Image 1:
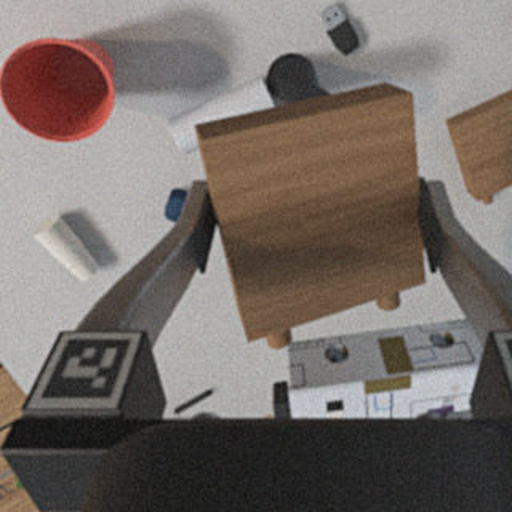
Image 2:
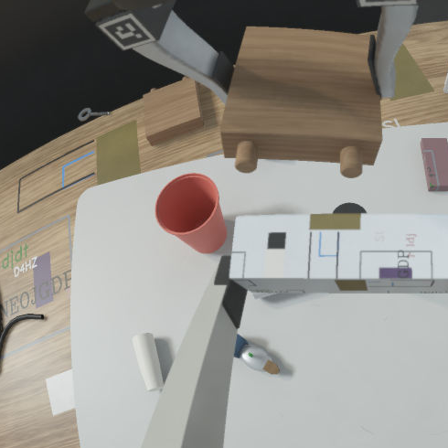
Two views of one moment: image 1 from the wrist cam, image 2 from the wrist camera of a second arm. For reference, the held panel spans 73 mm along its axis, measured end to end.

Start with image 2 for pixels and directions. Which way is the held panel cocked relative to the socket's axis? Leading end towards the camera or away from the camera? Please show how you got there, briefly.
Leading end at (298, 169)
50 mm back along its center line: (306, 75)
If it were straight, that would be at (311, 66)
The difference has a component of 8.9 px away from the camera
At about 1.54 px/mm, that's 8.9 / 1.54 = 5.8 mm
Its back end leans asin(5.8 / 50) = 7° that way, so its leading end points towards the camera
=> towards

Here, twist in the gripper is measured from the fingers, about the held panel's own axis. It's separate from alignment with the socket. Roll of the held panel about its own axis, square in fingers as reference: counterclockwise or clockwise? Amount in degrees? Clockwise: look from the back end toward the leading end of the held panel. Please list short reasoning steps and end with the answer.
Across its leading end, its midline runs from (234, 167) to (362, 173)
Square in the fingers, that would run from (239, 179) to (362, 161)
So it's rolled about 19° counterclockwise
=> counterclockwise, 19°

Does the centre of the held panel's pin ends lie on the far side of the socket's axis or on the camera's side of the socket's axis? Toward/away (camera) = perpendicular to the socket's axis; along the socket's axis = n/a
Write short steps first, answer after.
Image 2: leading end at (298, 169), socket at (351, 227)
Image 1: leading end at (335, 322), socket at (389, 346)
Let g be the gap along the axis, d the offset away from image 2's camera, and s the offset to the right in image 2
s ≈ -19.8 mm
In image 2 it looks 20.2 mm out along the axis: 0.94 g - 0.35 d - 0.03 s = 20.2
In image 1 it looks 6.6 mm out along the axis: 0.68 g + 0.68 d + 0.28 s = 6.6
Solving: g = 20.0 mm, d = -2.2 mm
=> camera's side

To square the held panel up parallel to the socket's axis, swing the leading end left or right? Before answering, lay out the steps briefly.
Leading end at (298, 169)
50 mm back along its center line: (306, 75)
If it were straight, that would be at (311, 66)
The difference has a component of 4.4 px left
At about 2.38 px/mm, that's 4.4 / 2.38 = 1.8 mm
Its back end leans asin(1.8 / 50) = 2° that way, so its leading end points right
=> left

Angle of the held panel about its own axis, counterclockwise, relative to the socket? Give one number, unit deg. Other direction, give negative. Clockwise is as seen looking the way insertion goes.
13
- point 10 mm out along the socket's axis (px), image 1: (389, 325)
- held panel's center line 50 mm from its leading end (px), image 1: (314, 184)
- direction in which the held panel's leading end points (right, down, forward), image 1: [0.13, 0.92, 0.37]
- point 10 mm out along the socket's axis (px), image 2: (352, 201)
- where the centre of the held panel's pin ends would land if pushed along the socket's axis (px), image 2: (293, 222)
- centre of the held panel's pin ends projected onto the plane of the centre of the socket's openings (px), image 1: (338, 365)
